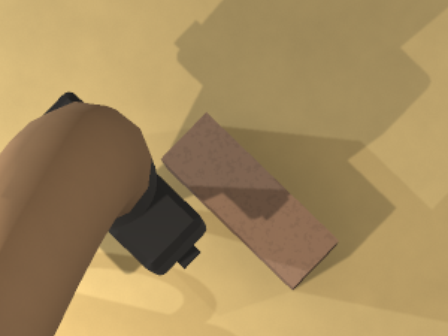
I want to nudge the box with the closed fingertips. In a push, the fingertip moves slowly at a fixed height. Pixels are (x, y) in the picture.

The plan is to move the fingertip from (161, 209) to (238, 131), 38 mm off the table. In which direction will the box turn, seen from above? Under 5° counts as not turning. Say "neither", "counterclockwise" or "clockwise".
clockwise
